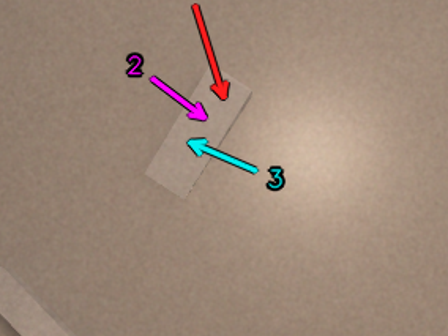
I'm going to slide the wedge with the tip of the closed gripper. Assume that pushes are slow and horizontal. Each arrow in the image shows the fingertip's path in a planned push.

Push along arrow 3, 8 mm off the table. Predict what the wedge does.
It slides, and turns clockwise by about 35° (seen from above).
